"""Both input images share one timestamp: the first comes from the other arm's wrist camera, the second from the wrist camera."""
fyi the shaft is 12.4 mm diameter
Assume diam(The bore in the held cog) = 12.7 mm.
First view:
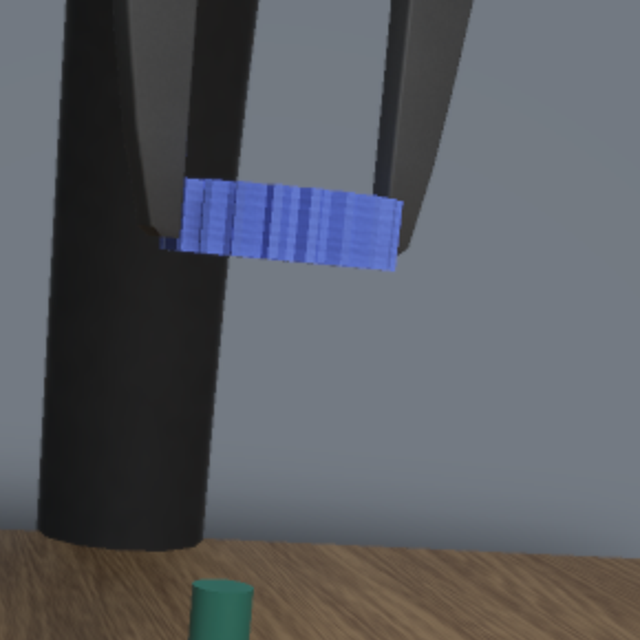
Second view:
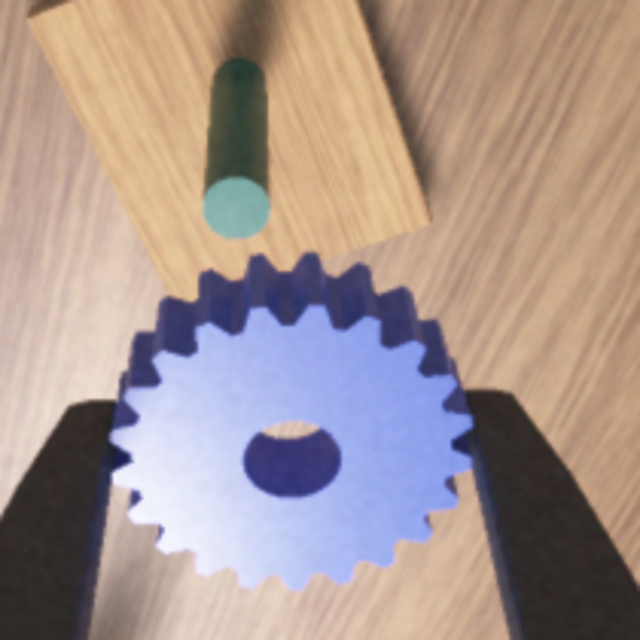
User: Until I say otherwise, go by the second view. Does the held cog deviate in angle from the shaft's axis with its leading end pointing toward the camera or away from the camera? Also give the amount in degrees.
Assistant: 0 degrees
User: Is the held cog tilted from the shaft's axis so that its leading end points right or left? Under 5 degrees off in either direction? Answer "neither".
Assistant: neither
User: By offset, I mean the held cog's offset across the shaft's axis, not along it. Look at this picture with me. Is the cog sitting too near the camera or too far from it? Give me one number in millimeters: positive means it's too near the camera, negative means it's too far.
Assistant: +4 mm
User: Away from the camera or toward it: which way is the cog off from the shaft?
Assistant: toward
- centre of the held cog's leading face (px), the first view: (277, 260)
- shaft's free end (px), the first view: (223, 585)
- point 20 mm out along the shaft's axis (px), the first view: (231, 486)
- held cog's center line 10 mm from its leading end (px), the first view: (282, 206)
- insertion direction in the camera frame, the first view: [-0.08, 0.96, 0.25]
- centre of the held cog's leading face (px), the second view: (288, 401)
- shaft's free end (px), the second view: (236, 209)
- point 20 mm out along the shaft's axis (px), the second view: (235, 264)
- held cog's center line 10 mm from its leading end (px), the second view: (291, 446)
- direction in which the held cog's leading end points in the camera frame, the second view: [-0.03, -0.60, 0.80]
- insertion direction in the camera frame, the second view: [-0.02, -0.61, 0.80]
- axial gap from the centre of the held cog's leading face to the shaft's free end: 64 mm
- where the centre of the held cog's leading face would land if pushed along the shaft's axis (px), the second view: (279, 190)
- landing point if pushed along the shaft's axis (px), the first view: (248, 580)
